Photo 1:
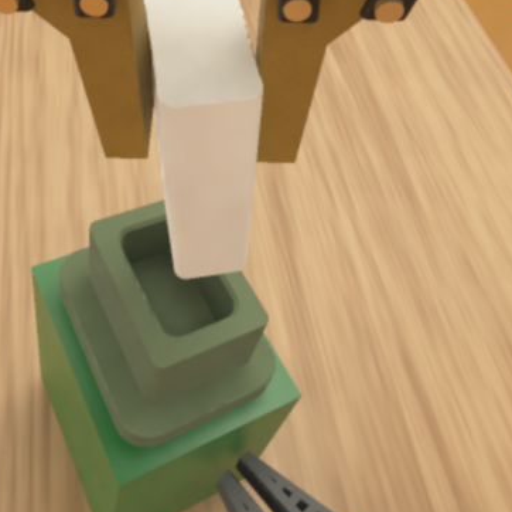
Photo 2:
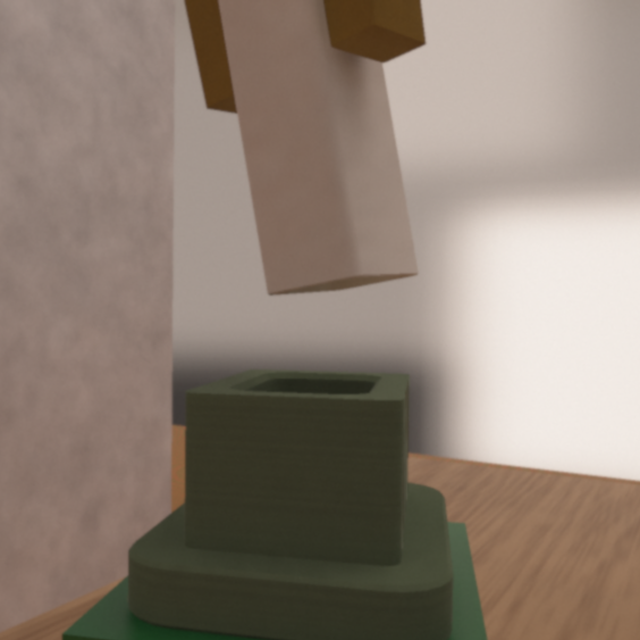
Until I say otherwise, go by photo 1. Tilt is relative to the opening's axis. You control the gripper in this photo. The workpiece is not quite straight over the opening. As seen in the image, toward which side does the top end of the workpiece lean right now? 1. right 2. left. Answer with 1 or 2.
2
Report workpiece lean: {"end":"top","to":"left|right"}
{"end":"top","to":"left"}
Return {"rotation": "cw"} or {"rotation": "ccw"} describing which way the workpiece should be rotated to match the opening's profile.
{"rotation": "ccw"}
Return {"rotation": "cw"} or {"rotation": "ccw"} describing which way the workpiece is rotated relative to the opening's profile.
{"rotation": "cw"}
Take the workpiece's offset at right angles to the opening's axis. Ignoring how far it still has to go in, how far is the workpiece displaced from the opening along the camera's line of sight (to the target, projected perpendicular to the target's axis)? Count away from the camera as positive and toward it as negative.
+5.9 mm
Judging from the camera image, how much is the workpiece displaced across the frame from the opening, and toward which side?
3.9 mm toward the right
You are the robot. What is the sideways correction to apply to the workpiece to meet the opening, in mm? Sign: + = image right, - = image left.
-3.9 mm
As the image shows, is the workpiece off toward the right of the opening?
Yes
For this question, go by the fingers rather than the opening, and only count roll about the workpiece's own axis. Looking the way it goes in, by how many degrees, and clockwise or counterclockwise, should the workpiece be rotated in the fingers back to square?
It should be rotated 11° clockwise back to square.
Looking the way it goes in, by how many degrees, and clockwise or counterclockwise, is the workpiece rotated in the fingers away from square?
It's rotated 11° counterclockwise away from square.
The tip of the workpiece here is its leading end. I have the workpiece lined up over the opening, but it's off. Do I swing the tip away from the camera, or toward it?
Toward the camera.
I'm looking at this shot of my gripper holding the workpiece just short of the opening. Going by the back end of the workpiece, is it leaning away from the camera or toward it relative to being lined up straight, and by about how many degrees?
Toward the camera, 6°
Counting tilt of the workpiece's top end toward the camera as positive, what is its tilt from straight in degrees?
6°
